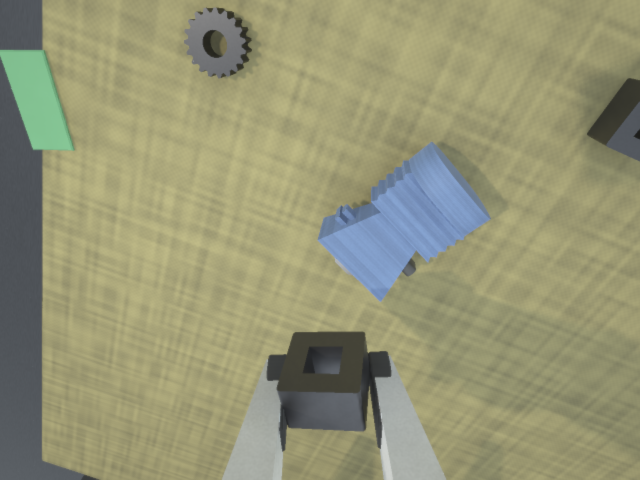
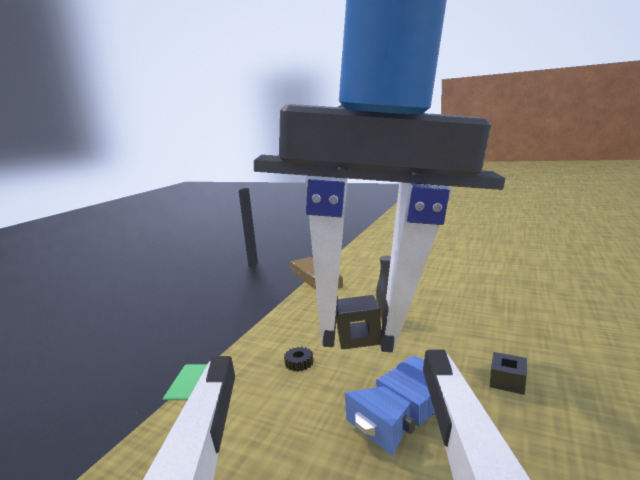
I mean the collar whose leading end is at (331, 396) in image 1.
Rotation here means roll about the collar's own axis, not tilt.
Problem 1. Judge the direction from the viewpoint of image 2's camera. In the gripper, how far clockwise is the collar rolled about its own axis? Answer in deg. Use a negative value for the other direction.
-10
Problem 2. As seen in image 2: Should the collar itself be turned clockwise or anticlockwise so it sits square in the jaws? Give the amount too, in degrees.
Clockwise, 10°
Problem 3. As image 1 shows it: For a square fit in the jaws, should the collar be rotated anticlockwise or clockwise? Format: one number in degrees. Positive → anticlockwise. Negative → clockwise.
10
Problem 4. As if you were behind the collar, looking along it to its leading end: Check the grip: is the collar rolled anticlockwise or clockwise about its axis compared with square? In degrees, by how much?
Clockwise, 10°
